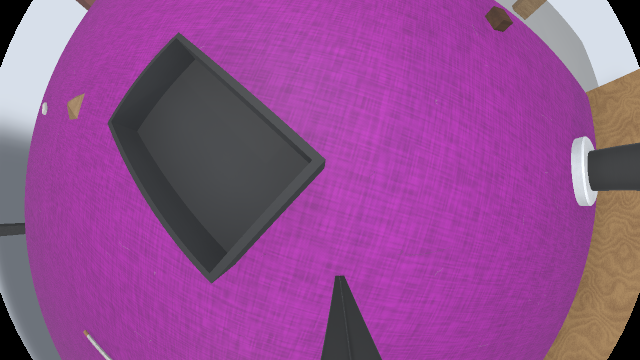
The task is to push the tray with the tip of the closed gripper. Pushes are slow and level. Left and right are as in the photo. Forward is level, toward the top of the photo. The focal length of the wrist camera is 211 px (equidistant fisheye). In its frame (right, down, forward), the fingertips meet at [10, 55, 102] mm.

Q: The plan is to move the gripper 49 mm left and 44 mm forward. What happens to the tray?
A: It slides along with almost no turn.
